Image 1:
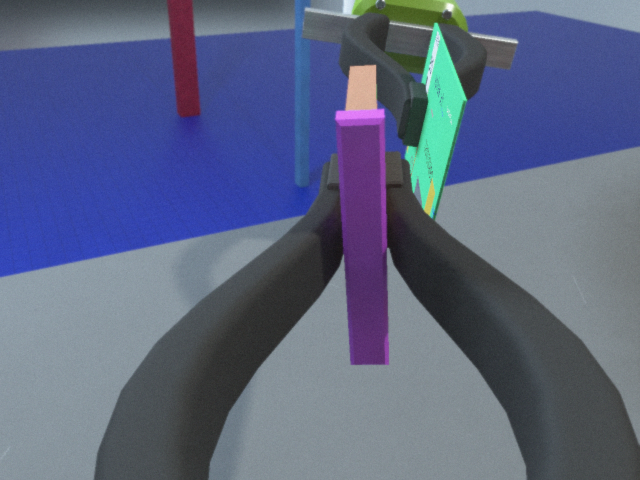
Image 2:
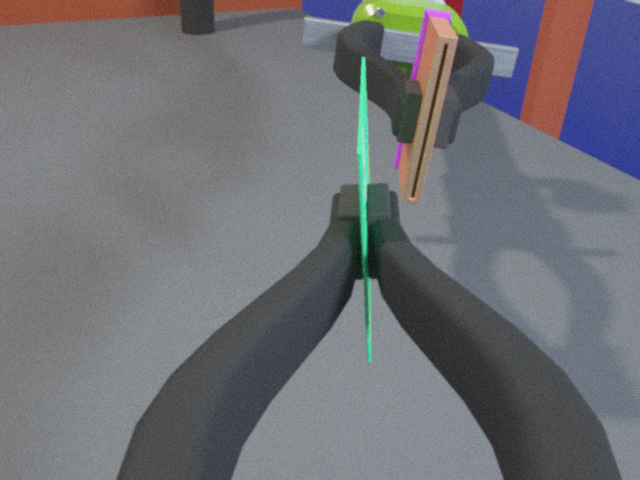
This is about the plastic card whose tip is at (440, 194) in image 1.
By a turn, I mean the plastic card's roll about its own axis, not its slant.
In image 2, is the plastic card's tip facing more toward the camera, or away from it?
away
